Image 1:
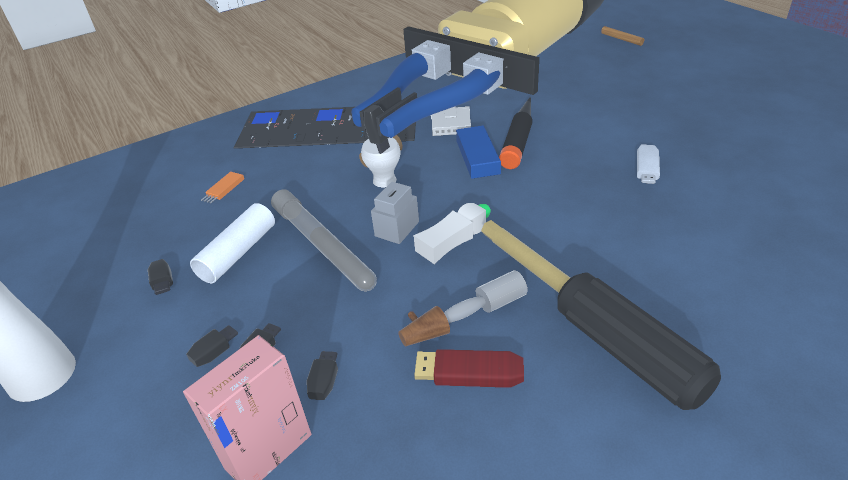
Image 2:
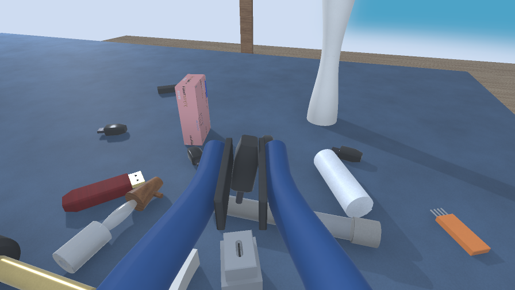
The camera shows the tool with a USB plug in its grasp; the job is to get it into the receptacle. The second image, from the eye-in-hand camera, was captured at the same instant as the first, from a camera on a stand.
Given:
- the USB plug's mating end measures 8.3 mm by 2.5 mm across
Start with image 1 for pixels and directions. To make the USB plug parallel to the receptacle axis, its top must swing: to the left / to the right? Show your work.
Tip at (384, 150)
20 mm back along its center line: (374, 117)
If it were straight, that would be at (380, 117)
The difference has a component of 5.9 px to the left
At about 1.9 px/mm, that's 5.9 / 1.9 = 3.1 mm
Its top leans asin(3.1 / 20) = 9° that way, so its tip points to the right
Answer: Right

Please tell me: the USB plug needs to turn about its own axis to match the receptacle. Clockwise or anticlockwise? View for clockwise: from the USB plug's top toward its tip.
Anticlockwise

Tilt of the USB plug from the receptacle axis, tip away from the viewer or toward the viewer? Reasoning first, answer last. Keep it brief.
Tip at (384, 150)
20 mm back along its center line: (374, 117)
If it were straight, that would be at (380, 117)
The difference has a component of 1.7 px away from the viewer
At about 0.94 px/mm, that's 1.7 / 0.94 = 1.8 mm
Its top leans asin(1.8 / 20) = 5° that way, so its tip points toward the viewer
Answer: Toward

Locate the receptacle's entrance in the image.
(392, 192)

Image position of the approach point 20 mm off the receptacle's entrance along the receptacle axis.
(388, 163)

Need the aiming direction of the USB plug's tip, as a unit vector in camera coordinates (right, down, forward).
[0.23, 0.78, 0.58]

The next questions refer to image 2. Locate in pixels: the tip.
(239, 197)

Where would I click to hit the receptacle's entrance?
(239, 248)

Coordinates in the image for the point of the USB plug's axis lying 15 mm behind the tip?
(245, 164)

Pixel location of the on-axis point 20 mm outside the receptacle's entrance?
(237, 215)

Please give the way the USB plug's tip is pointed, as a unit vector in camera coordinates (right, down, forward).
[-0.18, 0.86, 0.48]

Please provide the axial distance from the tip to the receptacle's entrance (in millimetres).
29.0

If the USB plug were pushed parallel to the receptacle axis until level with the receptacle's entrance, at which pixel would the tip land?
(241, 246)

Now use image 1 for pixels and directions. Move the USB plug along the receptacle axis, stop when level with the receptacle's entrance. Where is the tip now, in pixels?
(390, 192)
